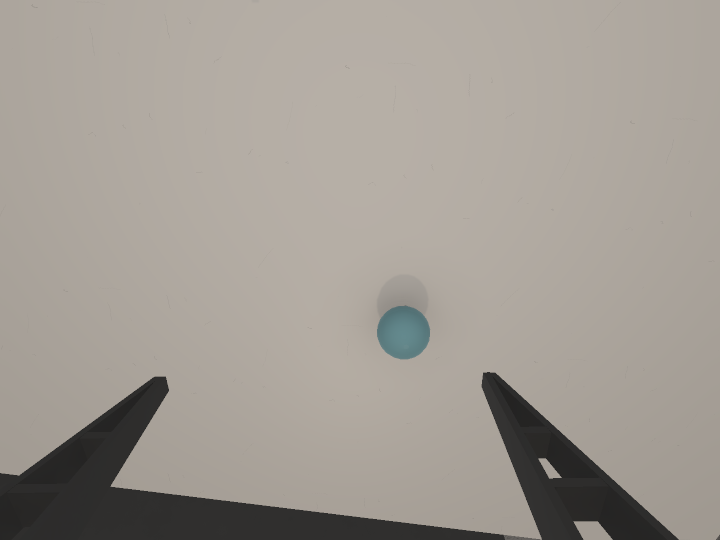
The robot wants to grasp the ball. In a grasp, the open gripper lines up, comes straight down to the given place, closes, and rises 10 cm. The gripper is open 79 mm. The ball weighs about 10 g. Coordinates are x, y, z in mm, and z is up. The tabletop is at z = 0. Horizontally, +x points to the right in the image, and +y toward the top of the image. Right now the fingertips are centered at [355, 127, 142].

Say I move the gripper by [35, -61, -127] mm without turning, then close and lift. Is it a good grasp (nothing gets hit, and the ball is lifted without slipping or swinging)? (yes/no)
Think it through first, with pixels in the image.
Open fingertips: [337, 333] and [467, 331]
Their height above the table: 15 mm
Way in: clear.
The fingers overlap it by 17 mm from their tips.
Width at the pads: 31 mm
Once gripped, the pads press on it head-on.
Weight: about 10 g
Center of mass: [403, 332], 1 mm horizontally from the middle of where it's gripped
The pads can hold that.
Answer: yes

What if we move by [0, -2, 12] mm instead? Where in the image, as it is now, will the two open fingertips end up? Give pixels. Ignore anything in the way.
[144, 426] and [496, 422]

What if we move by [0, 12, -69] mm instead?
[239, 249] and [436, 246]

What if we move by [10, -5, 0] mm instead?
[210, 399] and [519, 395]

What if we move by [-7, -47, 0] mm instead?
[173, 514] and [441, 511]
